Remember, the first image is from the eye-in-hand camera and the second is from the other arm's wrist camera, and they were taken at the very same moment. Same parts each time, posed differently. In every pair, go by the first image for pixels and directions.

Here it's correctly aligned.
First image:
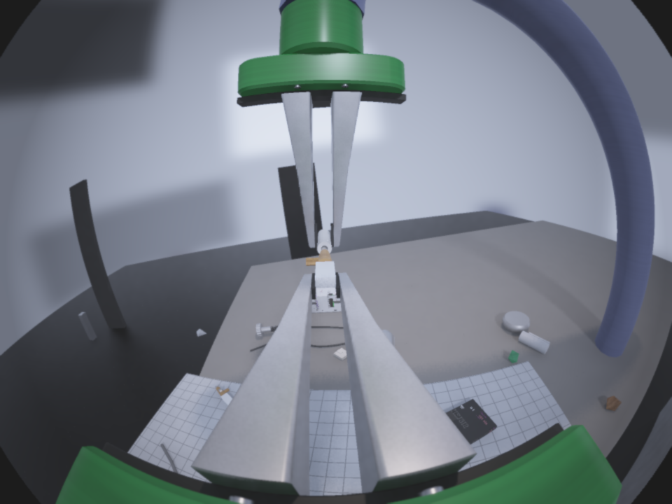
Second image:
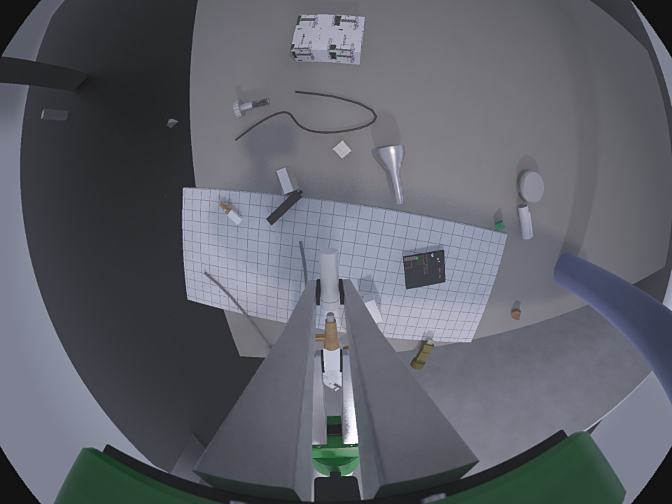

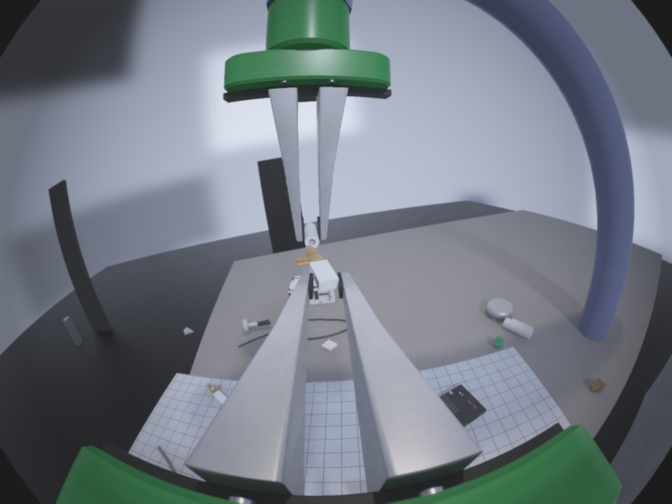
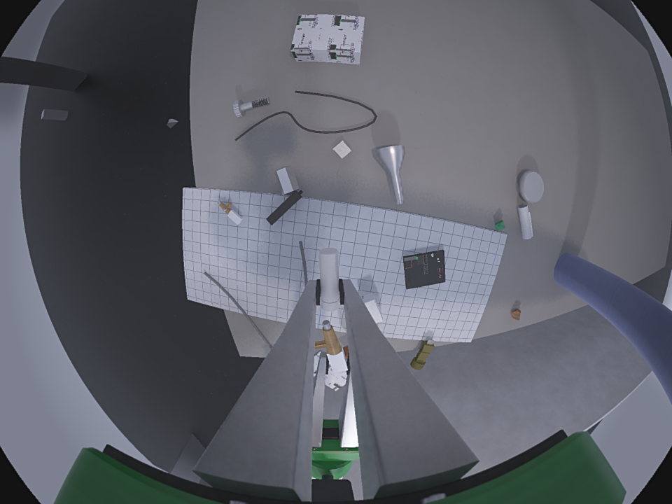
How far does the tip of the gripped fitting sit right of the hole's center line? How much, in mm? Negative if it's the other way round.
-3

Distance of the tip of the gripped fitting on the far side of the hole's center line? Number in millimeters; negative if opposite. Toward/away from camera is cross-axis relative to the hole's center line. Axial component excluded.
-1

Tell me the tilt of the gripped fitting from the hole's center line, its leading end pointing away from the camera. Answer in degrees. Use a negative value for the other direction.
-5

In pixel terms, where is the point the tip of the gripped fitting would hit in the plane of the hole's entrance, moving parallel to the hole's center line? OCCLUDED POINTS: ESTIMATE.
(308, 242)

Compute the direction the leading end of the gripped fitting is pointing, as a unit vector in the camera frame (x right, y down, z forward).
[-0.32, -0.43, 0.84]

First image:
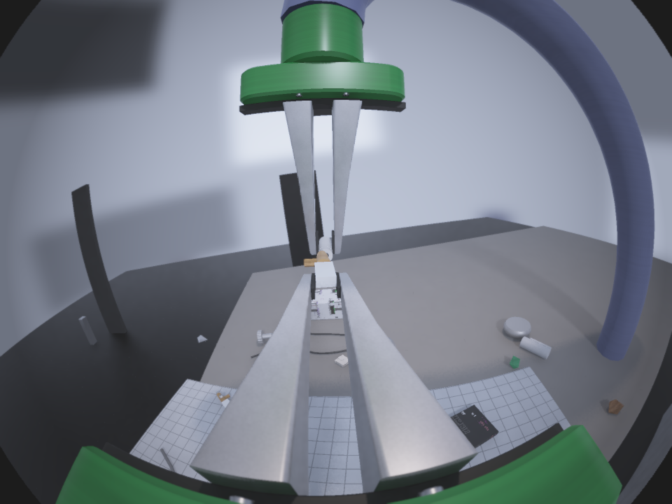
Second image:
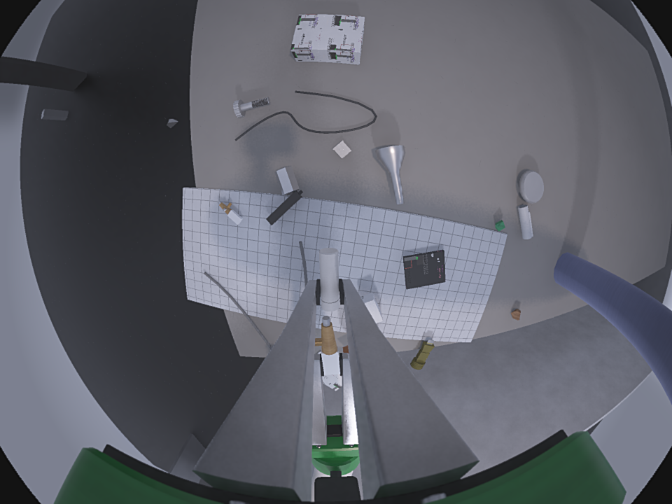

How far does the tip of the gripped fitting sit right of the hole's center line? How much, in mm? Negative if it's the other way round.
-3

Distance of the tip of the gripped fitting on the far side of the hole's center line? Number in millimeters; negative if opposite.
-4

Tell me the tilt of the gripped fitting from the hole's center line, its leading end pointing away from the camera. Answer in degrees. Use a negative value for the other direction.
0

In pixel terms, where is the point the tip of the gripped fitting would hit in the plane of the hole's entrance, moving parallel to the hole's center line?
(321, 250)

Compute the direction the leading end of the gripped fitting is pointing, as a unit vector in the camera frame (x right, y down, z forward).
[-0.11, -0.32, 0.94]

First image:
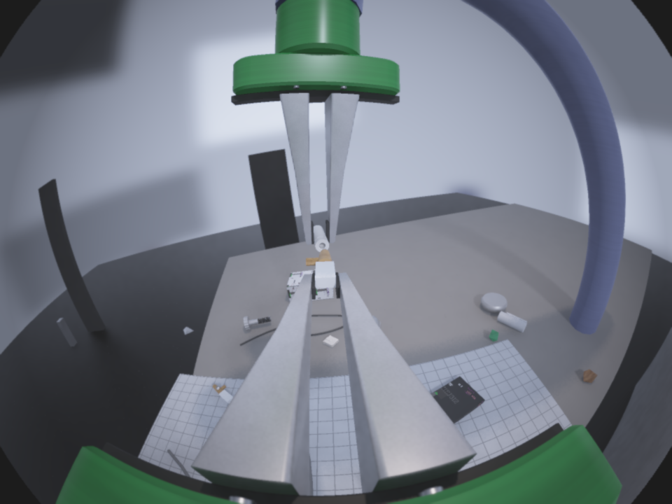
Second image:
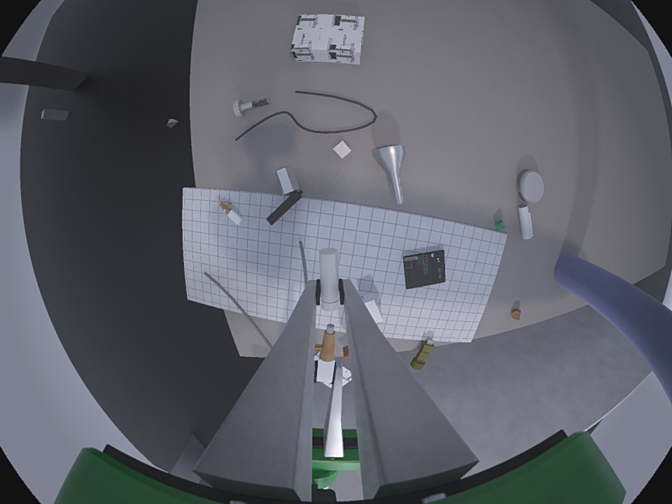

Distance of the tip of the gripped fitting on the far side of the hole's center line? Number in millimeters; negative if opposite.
-1

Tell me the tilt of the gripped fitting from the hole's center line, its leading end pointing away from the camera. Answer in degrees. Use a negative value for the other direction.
6

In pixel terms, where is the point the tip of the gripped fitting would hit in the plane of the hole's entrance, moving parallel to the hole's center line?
(322, 244)

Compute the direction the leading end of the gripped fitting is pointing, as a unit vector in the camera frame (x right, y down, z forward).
[-0.05, -0.35, 0.93]

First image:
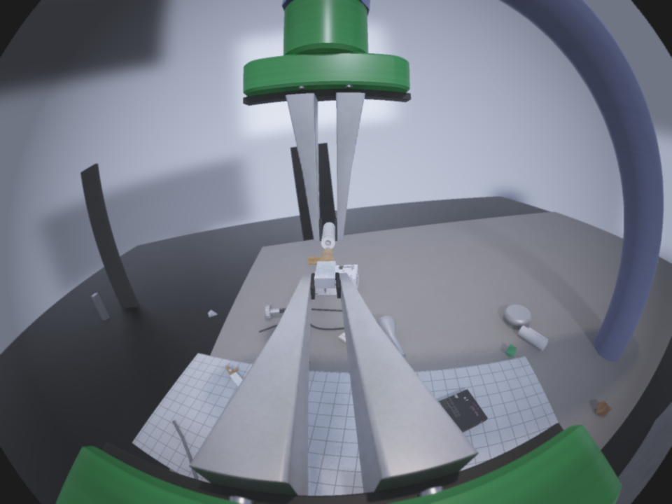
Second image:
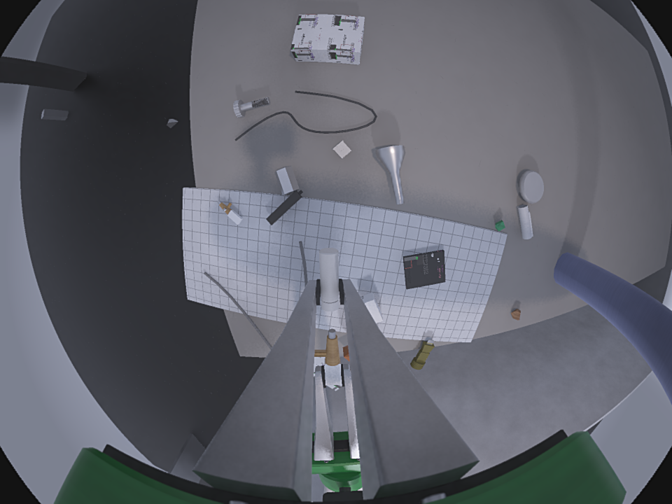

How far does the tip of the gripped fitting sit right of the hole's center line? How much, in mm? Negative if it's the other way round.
1

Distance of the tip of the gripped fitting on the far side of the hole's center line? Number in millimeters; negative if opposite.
-2

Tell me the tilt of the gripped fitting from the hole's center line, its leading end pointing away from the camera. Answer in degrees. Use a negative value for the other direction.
3

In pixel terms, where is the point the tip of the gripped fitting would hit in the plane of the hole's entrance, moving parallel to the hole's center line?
(328, 240)

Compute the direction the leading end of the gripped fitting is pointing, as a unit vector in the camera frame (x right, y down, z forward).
[0.01, -0.38, 0.92]
